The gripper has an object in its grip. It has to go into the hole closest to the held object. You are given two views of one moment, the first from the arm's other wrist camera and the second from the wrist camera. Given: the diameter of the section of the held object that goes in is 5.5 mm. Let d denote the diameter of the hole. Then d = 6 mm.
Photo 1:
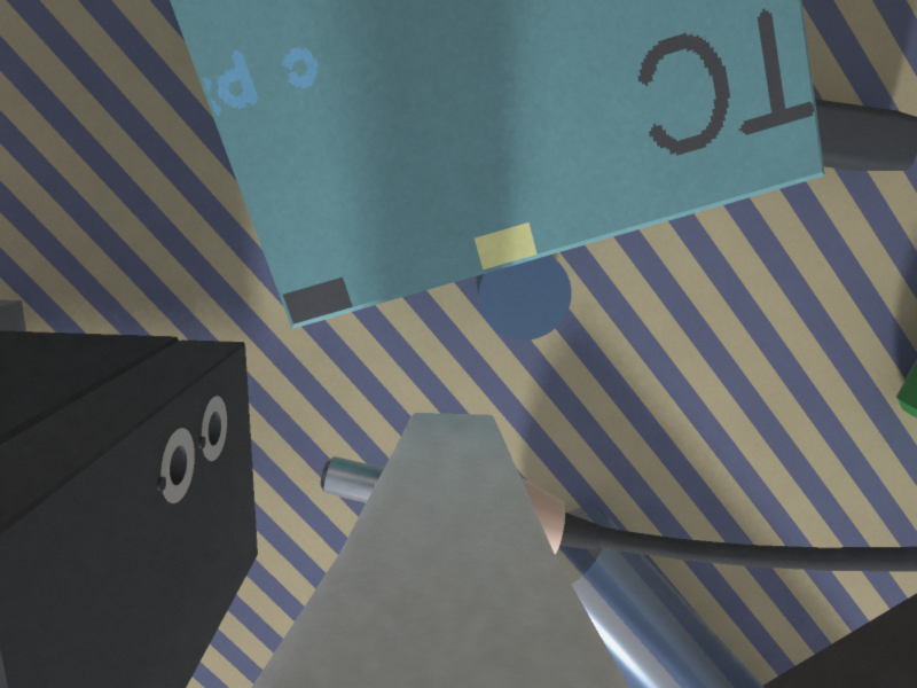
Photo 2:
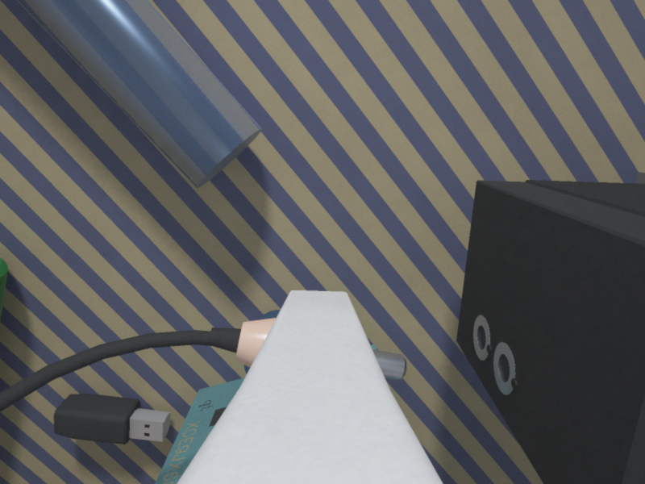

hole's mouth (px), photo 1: (178, 465)
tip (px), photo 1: (324, 473)
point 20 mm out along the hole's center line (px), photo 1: (311, 469)
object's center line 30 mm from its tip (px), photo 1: (521, 519)
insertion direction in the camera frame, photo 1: [-1.00, -0.03, 0.00]
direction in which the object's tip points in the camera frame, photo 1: [-0.97, -0.22, 0.01]
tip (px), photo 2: (403, 367)
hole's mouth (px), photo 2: (503, 368)
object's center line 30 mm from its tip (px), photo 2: (265, 345)
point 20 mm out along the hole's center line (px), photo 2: (412, 365)
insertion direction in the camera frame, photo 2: [1.00, 0.03, 0.01]
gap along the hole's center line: 22.1 mm
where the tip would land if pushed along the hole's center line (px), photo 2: (506, 370)
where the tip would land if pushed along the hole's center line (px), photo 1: (175, 468)

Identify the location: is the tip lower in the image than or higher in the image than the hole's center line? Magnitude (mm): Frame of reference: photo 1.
lower, 0.5 mm

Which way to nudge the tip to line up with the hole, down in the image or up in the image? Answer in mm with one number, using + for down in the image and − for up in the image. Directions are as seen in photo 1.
-0.5

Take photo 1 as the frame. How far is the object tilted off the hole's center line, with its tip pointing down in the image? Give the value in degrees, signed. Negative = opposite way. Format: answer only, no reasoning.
-11

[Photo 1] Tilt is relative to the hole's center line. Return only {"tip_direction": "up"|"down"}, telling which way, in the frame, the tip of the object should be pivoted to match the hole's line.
{"tip_direction": "down"}

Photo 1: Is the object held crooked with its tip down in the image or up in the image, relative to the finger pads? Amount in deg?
up, 10°

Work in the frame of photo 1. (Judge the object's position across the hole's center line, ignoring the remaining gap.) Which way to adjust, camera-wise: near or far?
Far.
